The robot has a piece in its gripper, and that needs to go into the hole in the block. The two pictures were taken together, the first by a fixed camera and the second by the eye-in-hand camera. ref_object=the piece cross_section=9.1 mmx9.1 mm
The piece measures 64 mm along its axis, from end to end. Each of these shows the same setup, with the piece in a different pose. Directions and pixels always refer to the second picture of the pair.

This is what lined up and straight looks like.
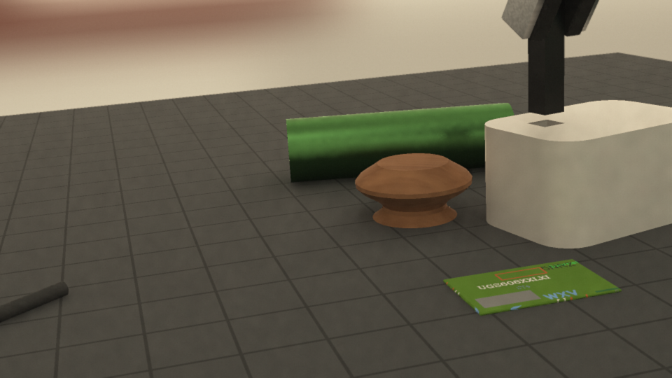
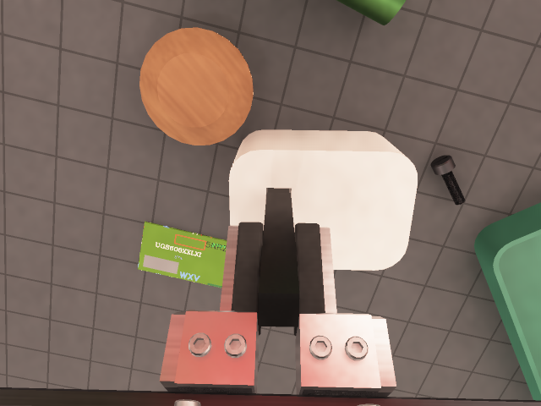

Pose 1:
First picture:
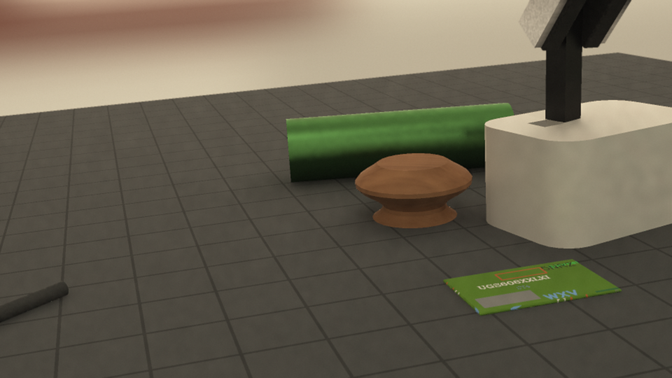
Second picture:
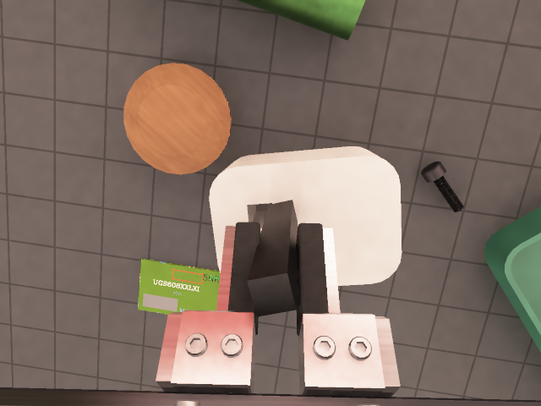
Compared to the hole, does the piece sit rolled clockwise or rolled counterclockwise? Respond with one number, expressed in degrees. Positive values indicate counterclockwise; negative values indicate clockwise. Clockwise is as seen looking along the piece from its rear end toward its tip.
8.0
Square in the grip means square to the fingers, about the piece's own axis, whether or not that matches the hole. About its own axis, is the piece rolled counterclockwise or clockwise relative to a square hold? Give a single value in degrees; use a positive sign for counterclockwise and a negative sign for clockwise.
14.3
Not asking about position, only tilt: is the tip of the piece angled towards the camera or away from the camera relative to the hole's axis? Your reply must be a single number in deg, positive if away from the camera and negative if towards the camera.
-1.5
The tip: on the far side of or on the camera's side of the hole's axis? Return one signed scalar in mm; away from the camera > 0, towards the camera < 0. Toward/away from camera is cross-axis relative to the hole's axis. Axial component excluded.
-3.2

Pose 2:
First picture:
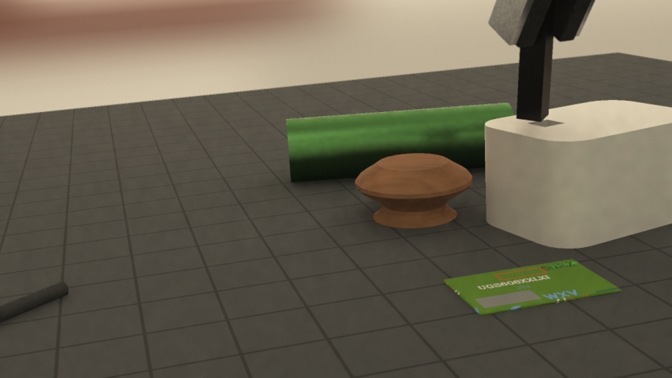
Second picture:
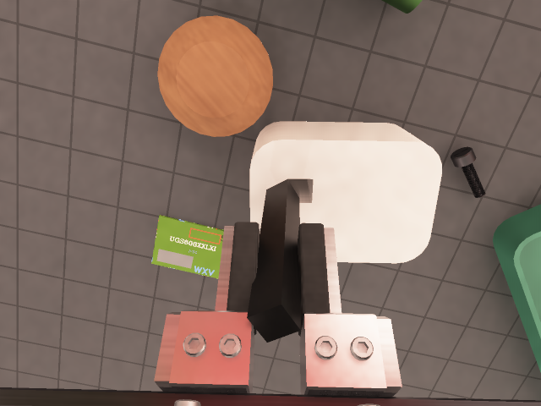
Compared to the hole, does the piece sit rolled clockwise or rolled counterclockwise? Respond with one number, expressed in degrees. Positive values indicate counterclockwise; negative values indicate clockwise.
30.9
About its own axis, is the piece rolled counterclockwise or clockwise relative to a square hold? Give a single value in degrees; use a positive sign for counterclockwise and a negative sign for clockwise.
31.1
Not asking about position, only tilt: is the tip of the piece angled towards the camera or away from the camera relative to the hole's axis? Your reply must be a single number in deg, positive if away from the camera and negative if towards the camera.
-7.2
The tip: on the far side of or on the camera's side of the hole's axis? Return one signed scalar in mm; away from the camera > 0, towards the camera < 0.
-0.7

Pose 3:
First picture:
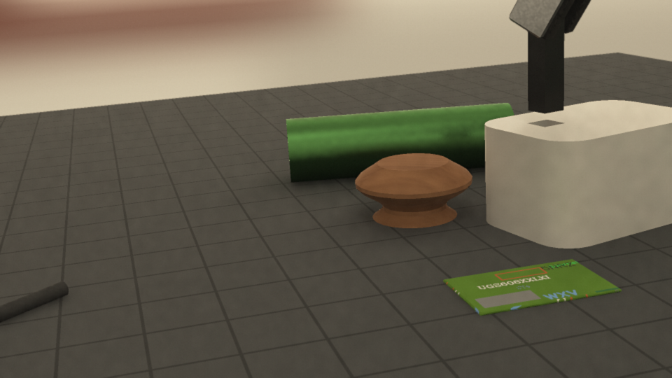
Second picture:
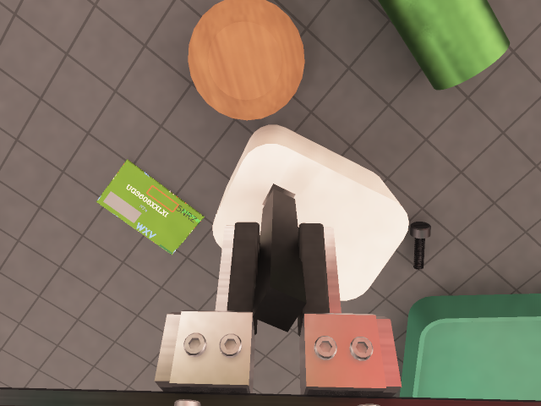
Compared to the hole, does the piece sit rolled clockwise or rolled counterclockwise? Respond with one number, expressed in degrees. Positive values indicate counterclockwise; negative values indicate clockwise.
0.0
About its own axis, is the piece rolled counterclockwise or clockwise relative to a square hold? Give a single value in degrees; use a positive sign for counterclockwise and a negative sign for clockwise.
-25.9
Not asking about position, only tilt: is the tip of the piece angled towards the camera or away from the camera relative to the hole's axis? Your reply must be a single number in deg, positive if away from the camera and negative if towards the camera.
0.1
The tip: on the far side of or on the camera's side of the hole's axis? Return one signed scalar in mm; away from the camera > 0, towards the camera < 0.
-0.1

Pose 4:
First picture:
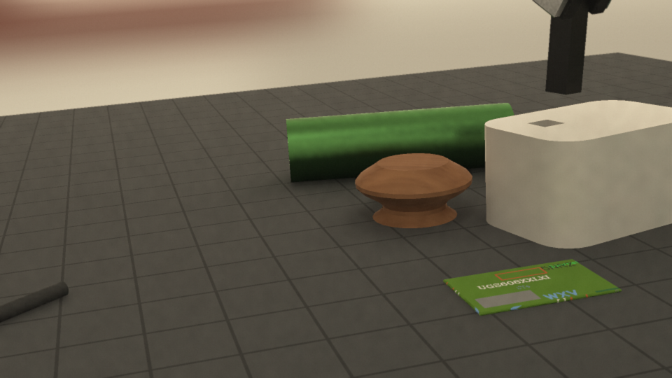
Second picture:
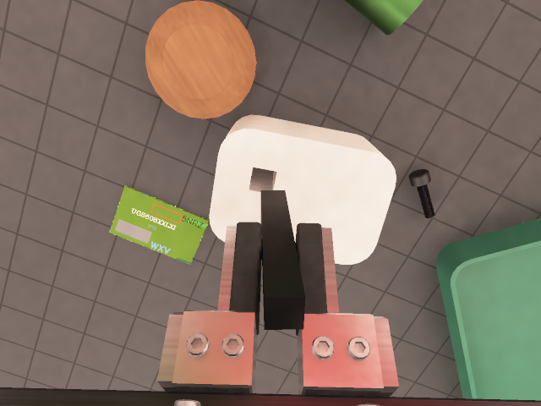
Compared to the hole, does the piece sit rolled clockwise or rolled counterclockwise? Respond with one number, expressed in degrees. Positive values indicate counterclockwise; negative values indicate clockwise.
10.1
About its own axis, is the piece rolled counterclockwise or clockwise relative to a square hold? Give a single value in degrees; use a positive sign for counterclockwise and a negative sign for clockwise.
-0.1
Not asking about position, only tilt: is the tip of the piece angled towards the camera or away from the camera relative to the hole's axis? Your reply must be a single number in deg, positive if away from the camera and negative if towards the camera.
-2.7
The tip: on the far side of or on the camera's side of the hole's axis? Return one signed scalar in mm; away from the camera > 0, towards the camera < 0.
4.2
